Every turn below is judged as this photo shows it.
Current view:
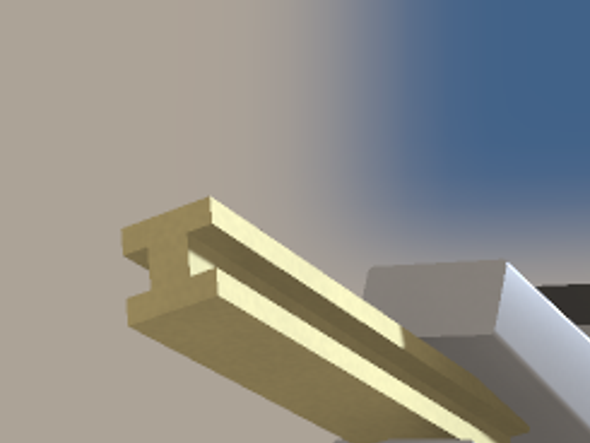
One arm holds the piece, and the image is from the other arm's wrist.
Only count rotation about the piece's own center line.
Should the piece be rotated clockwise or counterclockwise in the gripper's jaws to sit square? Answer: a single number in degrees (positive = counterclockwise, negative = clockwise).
-15
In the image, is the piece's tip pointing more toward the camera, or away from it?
Toward
